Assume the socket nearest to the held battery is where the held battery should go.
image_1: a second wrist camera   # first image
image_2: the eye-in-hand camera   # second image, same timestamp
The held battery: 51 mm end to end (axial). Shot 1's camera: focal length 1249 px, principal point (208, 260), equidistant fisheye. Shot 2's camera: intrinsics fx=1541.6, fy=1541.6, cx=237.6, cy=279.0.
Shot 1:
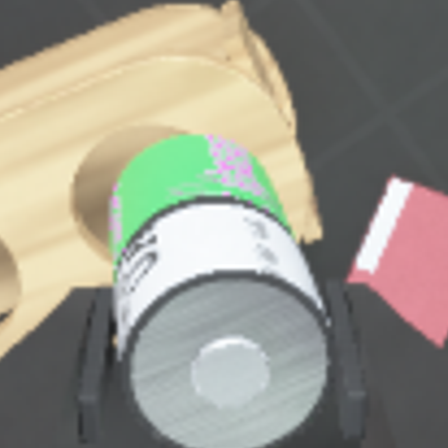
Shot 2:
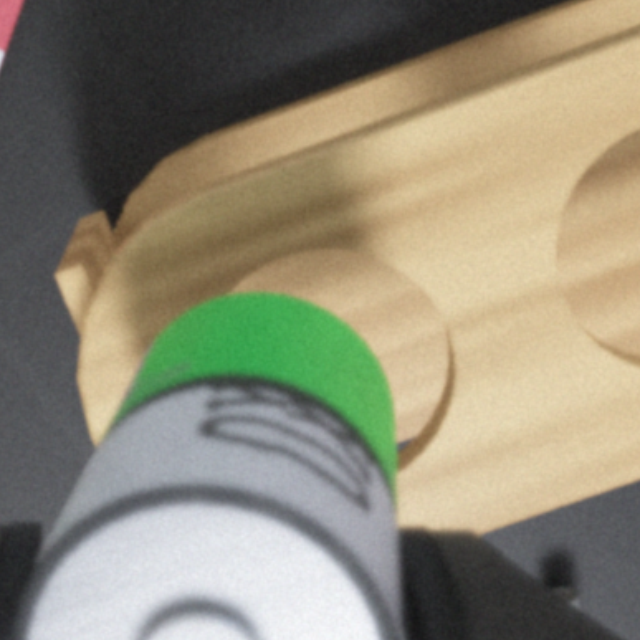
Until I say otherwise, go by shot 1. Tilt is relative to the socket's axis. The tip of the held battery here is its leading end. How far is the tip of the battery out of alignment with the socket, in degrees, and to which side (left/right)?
5.6 degrees, left

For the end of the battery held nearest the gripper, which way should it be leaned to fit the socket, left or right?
left

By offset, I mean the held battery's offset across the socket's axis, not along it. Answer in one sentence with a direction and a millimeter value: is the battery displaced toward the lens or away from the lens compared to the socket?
It is displaced 2.4 mm toward the lens.

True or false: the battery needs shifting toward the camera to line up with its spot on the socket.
False

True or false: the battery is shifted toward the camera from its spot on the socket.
True

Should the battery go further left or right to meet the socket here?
left

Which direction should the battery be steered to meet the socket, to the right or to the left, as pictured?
It should be steered to the left.
